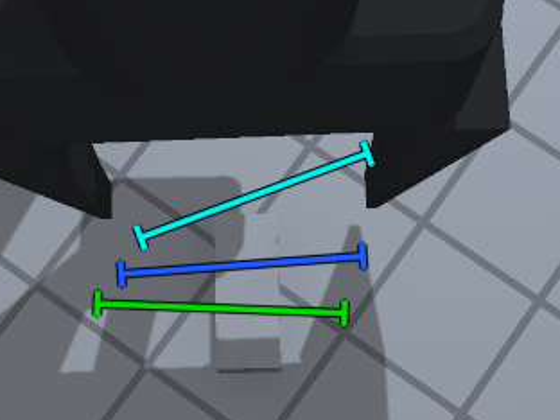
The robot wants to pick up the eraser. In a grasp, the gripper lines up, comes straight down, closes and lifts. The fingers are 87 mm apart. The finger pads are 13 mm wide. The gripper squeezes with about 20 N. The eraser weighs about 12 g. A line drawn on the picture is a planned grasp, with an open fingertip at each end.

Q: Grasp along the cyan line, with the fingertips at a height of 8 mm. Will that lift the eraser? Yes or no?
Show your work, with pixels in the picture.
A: Open fingertips: (140, 237) and (367, 153)
Way in: clear.
The fingers overlap it by 4 mm from their tips.
They only catch its edge, so the first finger pushes it aside.
Answer: No
